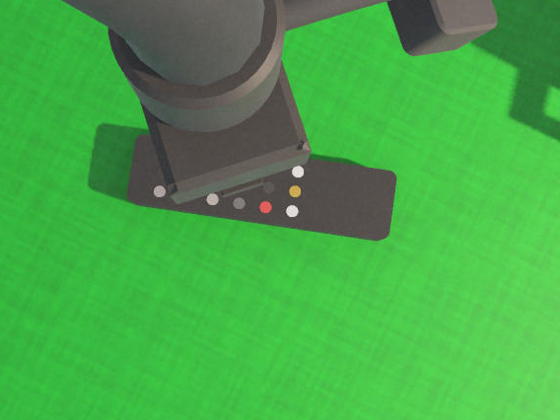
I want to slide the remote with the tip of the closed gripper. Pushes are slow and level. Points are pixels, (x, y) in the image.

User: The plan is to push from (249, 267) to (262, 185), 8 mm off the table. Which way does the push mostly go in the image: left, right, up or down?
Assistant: up

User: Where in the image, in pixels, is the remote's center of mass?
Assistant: (261, 188)

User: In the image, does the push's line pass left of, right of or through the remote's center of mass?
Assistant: Through it

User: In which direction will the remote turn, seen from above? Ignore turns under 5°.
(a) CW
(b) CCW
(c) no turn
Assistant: c
